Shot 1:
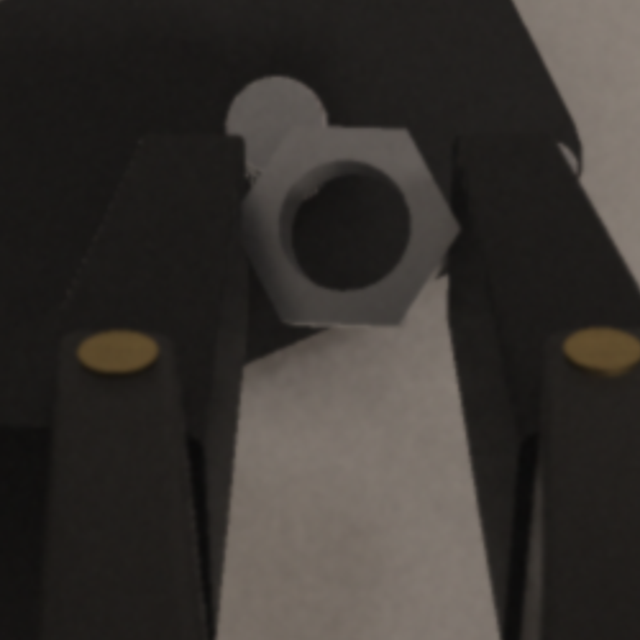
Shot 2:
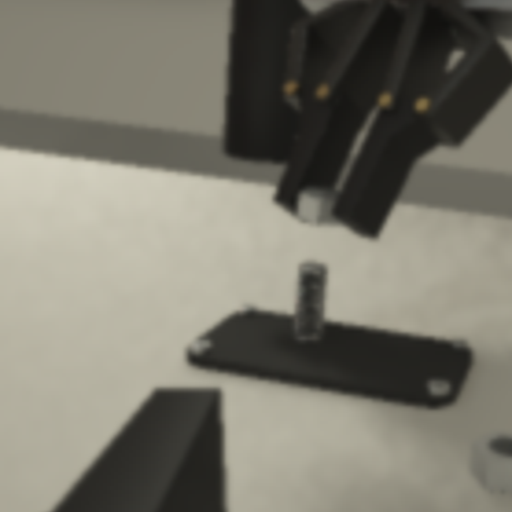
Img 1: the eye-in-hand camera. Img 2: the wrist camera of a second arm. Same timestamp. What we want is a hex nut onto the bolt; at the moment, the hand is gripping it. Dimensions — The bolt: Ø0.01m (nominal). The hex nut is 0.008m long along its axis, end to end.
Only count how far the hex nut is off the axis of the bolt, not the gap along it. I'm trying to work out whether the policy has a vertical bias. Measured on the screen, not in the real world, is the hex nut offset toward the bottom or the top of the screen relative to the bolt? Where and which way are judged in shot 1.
Bottom
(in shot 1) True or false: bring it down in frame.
False
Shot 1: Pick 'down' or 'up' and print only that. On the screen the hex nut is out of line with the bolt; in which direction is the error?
down
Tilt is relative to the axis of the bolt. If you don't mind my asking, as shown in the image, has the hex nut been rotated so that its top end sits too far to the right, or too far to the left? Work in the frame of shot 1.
Its top end sits 4° too far to the left.
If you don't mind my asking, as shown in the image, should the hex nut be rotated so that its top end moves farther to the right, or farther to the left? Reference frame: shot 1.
Its top end should move 4° farther to the right.
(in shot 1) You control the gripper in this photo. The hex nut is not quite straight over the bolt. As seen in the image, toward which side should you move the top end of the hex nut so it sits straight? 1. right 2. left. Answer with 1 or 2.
1
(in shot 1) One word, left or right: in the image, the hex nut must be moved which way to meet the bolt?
left
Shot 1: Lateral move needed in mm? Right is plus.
-7.4 mm
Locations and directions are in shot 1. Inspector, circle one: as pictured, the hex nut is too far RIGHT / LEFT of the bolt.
Right
